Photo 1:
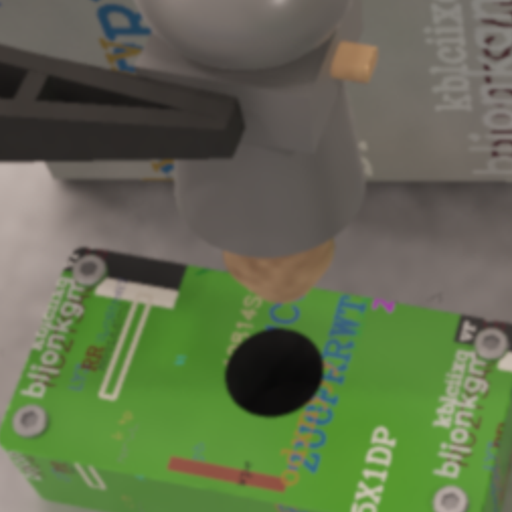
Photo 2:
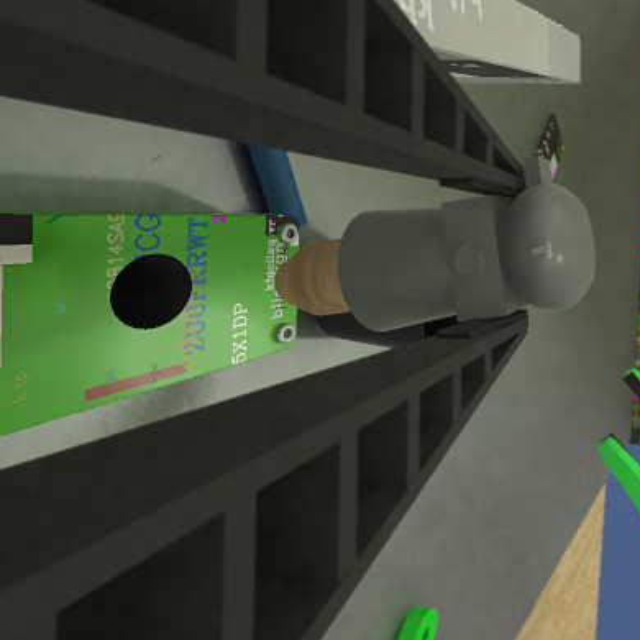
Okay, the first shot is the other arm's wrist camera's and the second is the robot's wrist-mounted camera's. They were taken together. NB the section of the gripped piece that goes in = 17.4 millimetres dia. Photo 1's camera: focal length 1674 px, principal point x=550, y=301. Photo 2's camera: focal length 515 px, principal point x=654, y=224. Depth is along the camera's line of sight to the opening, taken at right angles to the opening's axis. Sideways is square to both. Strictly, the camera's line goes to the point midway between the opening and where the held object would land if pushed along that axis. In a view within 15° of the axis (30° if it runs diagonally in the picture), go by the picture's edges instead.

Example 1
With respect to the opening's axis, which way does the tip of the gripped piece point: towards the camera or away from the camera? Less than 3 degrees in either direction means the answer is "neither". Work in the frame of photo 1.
towards
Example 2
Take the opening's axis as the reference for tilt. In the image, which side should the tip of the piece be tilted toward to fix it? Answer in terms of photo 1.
Right
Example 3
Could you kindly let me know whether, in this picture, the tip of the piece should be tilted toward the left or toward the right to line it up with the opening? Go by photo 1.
The tip should be tilted toward the right.
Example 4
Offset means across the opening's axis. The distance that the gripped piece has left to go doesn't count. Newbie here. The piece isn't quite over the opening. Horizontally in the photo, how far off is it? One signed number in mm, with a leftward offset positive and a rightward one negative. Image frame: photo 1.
-6.5 mm
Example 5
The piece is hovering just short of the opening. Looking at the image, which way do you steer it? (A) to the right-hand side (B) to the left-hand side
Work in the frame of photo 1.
B
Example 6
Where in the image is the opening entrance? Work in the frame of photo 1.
x=274, y=372
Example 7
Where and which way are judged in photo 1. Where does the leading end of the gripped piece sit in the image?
x=282, y=278
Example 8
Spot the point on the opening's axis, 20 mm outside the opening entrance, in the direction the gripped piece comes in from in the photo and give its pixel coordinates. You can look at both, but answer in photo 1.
x=254, y=319
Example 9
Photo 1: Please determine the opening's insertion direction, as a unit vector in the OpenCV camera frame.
[0.02, 0.47, 0.88]
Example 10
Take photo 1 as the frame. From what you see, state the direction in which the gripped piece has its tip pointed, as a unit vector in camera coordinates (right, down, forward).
[-0.05, 0.61, 0.79]
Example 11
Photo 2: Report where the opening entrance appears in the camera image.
x=153, y=291
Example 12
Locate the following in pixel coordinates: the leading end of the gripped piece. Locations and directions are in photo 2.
x=292, y=282
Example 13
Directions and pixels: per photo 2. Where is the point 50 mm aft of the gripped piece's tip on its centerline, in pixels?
x=493, y=254
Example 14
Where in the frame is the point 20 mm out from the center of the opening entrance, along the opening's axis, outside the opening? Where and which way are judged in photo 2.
x=229, y=296
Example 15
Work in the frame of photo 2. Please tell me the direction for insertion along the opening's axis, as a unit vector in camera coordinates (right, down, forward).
[-0.99, -0.04, 0.12]
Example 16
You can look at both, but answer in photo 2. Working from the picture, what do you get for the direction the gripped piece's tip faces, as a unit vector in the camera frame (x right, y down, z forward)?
[-0.99, 0.14, 0.09]
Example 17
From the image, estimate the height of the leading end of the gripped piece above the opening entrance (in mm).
30.6 mm
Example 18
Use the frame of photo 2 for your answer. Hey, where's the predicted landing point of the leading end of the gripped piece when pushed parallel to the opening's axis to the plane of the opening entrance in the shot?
x=179, y=275
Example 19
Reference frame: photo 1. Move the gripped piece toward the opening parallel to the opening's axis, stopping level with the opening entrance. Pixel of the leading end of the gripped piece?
x=310, y=362
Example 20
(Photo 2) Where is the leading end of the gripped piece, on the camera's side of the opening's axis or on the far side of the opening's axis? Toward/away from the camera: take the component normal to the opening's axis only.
far side
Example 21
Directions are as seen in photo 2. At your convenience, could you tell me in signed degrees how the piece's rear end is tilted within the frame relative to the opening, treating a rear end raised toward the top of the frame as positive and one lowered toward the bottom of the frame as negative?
+10°
